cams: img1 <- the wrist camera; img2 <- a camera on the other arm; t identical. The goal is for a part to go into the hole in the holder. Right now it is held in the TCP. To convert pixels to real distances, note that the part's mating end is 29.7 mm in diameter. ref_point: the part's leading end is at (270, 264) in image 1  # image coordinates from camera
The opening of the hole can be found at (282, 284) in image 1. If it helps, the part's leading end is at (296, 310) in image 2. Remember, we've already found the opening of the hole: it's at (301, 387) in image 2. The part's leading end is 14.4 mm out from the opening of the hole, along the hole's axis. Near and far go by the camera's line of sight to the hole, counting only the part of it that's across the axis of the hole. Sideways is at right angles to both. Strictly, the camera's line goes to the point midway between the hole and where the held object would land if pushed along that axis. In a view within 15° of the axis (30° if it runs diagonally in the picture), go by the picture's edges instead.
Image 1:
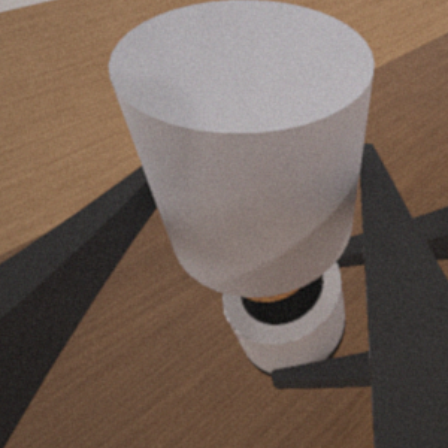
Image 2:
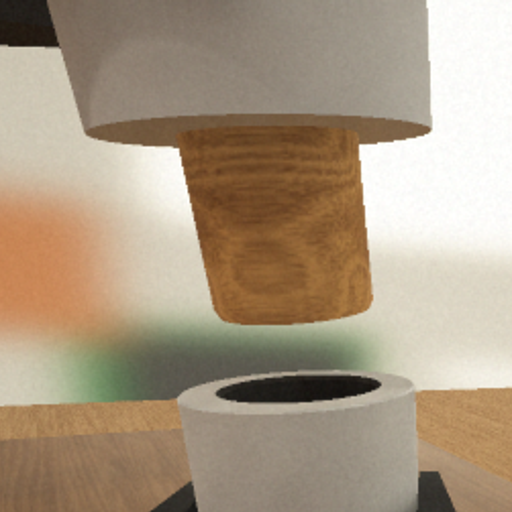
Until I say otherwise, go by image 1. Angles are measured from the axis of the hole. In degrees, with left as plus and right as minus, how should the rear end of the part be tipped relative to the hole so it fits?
+7°

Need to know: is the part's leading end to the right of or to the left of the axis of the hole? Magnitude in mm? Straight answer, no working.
Left, 2.0 mm

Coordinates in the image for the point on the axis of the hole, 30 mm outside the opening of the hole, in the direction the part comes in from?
(268, 239)

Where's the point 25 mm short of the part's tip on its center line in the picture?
(266, 222)

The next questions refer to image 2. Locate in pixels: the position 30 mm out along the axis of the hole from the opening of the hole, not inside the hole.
(282, 220)

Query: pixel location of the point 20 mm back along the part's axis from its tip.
(278, 193)

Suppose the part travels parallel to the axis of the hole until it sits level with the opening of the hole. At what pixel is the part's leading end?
(304, 385)

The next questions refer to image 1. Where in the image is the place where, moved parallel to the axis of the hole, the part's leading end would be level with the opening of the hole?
(277, 285)
